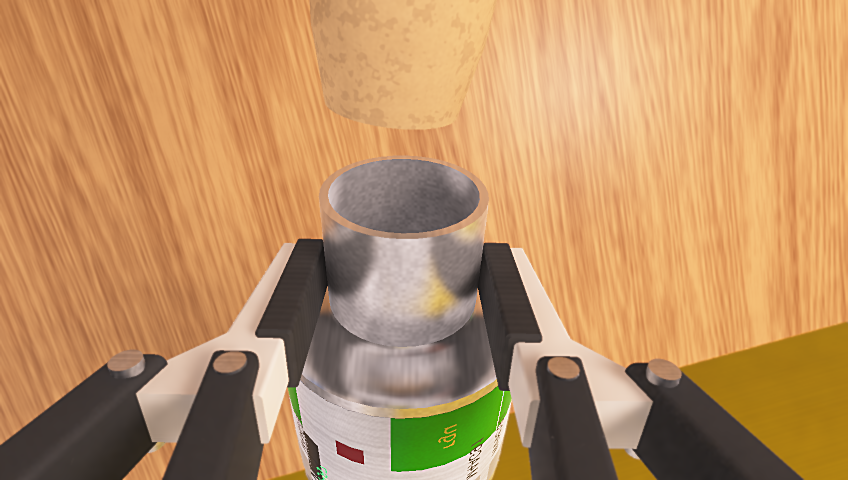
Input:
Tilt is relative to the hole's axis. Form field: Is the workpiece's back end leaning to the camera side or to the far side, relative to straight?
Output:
The back end leans 3.2° to the far side.
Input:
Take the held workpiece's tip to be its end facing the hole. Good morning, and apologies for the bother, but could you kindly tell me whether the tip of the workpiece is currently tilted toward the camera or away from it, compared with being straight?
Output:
Toward
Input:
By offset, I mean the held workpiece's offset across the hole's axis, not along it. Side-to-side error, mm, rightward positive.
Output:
-3 mm
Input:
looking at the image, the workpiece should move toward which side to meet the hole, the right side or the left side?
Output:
the right side
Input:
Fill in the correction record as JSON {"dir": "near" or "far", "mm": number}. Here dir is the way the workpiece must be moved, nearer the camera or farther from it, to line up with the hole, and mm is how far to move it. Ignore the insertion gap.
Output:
{"dir": "near", "mm": 2}
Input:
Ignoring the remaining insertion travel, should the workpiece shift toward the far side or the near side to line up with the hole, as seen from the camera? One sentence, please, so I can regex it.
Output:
It should shift toward the near side.
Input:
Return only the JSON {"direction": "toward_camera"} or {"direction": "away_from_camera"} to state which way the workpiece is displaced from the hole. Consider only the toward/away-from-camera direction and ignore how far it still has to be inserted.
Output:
{"direction": "away_from_camera"}
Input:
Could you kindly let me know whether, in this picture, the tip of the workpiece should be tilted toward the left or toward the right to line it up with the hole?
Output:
The tip should be tilted toward the right.
